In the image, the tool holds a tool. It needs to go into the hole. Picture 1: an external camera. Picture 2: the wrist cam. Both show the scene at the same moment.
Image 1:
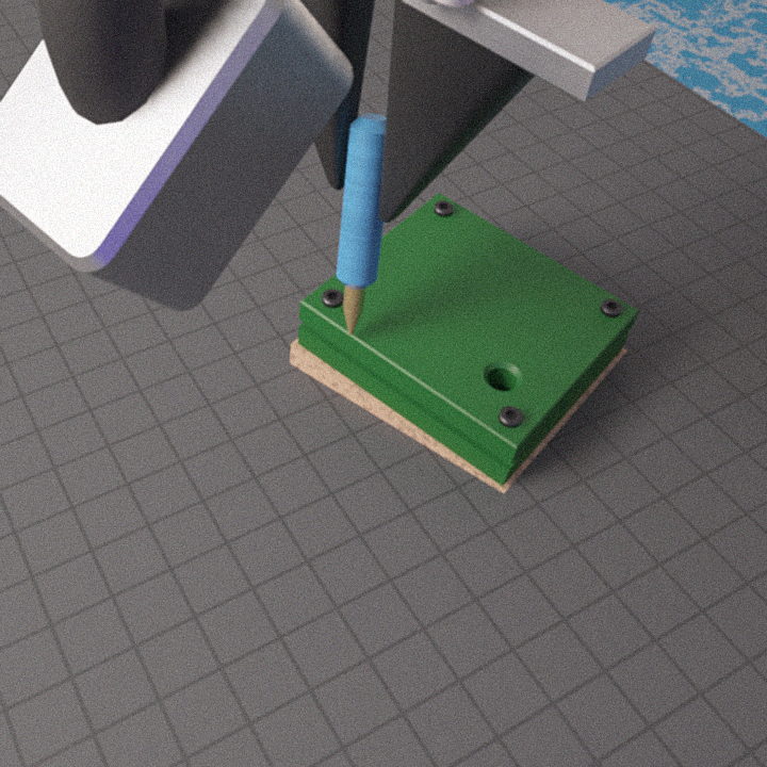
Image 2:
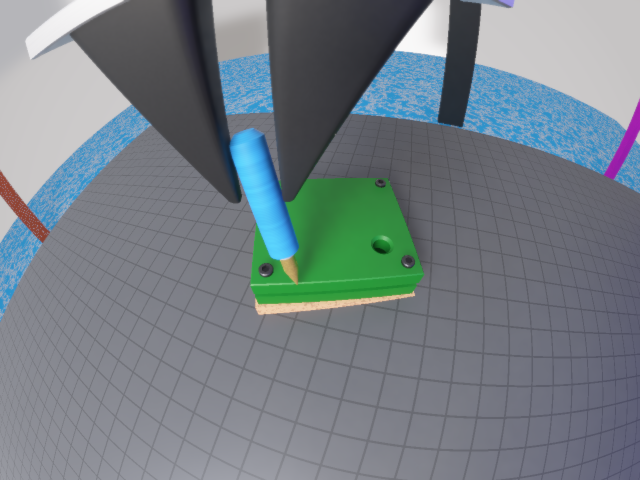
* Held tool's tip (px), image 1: (350, 334)
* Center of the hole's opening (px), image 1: (502, 376)
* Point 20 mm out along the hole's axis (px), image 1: (521, 317)
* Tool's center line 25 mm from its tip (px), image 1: (361, 233)
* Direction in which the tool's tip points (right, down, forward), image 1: [-0.11, 0.86, 0.50]
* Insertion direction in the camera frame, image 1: [-0.10, 0.63, 0.77]
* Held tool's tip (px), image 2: (297, 283)
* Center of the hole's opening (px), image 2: (382, 244)
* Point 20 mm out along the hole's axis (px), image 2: (394, 207)
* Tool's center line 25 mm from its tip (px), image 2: (273, 220)
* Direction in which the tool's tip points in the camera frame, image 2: [0.21, 0.80, 0.57]
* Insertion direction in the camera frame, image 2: [-0.02, 0.63, 0.78]
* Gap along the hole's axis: 1.2 mm
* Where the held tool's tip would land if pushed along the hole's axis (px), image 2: (297, 285)
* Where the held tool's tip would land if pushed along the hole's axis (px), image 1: (350, 338)
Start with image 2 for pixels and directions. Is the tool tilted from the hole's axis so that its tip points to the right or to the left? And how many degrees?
15.9° right
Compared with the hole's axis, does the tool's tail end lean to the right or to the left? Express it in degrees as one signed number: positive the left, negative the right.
15.9
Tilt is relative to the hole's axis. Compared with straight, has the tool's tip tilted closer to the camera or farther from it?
Closer to the camera.
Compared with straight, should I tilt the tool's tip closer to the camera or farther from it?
Farther from the camera.
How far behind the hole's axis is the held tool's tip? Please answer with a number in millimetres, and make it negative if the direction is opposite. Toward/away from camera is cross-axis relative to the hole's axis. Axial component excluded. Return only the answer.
-23.5
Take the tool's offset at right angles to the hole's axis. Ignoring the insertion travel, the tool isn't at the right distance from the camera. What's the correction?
Move it farther from the camera.
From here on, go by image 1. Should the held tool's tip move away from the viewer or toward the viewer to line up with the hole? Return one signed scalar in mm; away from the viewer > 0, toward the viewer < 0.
-1.6
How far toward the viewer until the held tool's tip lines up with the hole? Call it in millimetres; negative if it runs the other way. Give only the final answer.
1.6
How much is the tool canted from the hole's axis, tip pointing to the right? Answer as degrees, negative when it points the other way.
3.0
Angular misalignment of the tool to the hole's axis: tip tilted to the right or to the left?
Right
